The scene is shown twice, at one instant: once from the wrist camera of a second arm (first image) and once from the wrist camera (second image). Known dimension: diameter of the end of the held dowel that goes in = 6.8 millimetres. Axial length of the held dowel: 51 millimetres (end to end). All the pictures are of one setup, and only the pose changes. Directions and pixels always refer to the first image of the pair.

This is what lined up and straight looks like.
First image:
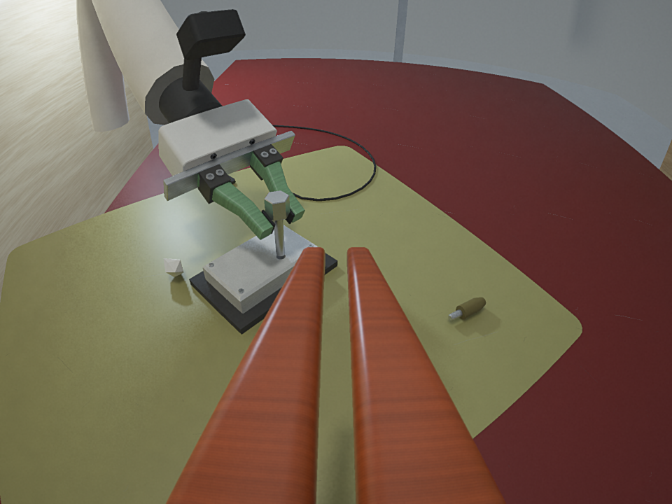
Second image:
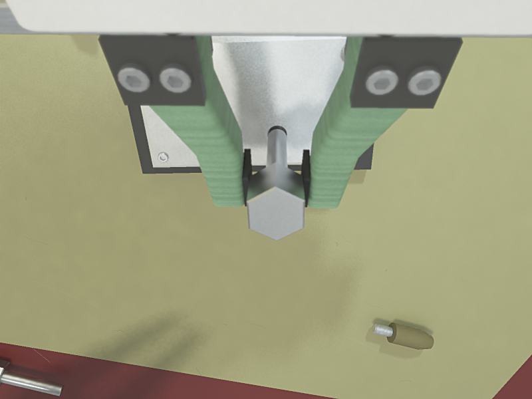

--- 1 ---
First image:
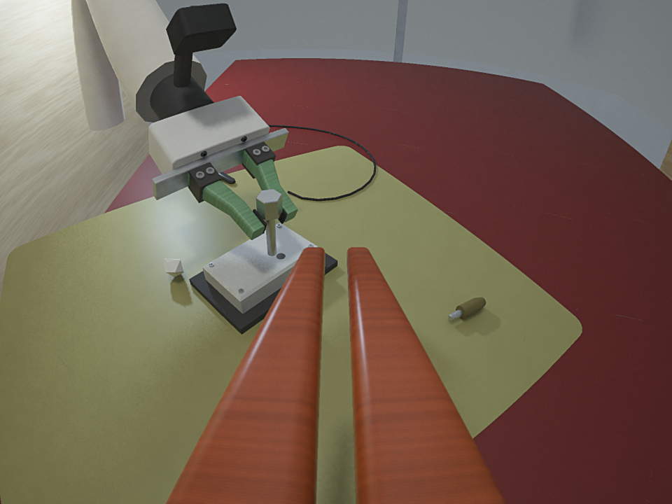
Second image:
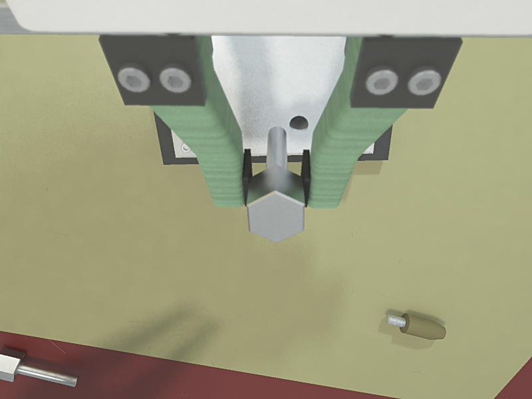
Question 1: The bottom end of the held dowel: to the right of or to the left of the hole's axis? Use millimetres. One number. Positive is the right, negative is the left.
-6
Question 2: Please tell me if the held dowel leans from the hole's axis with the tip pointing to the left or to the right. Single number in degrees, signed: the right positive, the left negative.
-1
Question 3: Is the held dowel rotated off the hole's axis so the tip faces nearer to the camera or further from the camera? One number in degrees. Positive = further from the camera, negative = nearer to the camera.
2
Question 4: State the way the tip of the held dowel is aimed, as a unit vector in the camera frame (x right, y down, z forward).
[-0.07, 0.74, 0.67]

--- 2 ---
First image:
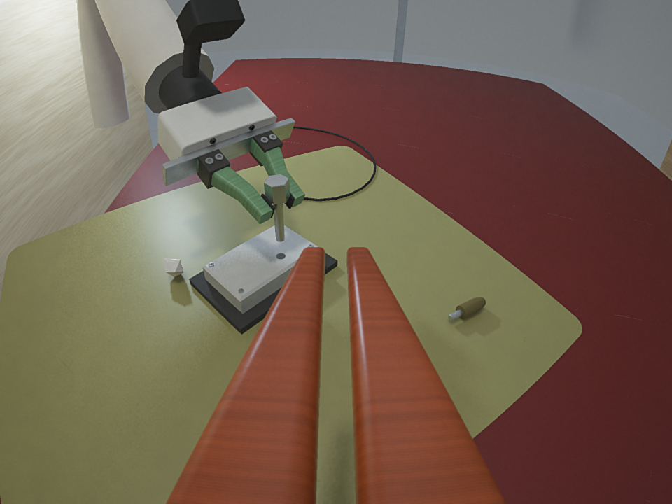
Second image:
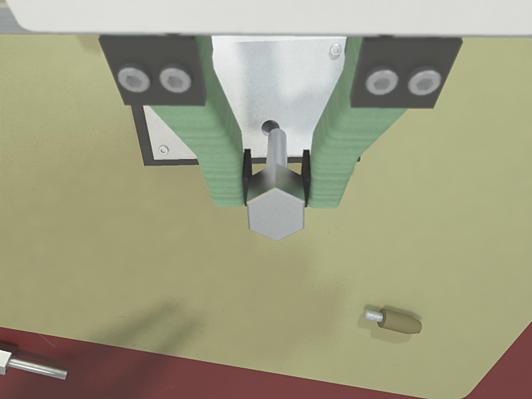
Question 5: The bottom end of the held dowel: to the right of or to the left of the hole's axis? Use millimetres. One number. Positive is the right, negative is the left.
1
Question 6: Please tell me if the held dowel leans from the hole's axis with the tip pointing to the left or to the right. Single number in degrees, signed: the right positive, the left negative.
0
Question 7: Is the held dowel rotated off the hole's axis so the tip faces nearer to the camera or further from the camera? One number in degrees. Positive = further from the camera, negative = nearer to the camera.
0
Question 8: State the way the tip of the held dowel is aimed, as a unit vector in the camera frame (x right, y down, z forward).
[-0.04, 0.76, 0.65]
